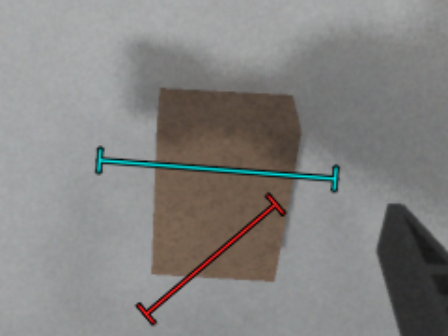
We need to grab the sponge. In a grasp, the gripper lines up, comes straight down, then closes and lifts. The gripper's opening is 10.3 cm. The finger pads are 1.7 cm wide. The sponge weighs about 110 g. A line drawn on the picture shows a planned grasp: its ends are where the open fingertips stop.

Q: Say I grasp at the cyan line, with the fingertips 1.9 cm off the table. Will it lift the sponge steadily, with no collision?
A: Yes
